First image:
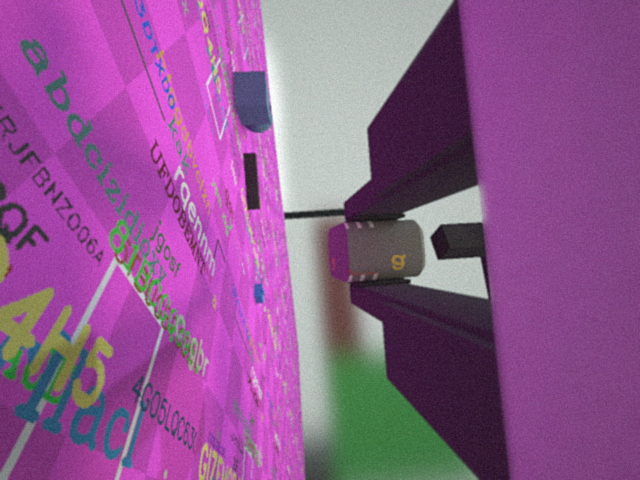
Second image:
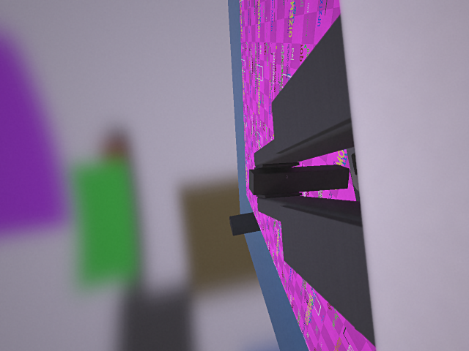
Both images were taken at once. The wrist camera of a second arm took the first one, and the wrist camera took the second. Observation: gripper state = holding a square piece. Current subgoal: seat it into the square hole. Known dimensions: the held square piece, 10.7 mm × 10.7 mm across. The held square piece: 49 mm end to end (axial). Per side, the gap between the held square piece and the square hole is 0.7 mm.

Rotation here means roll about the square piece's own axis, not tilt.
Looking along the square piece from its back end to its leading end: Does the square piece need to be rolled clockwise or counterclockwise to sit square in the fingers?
Counterclockwise

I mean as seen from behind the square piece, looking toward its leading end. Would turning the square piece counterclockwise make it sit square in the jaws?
Yes

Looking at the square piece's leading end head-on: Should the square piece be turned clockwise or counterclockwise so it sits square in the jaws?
Clockwise
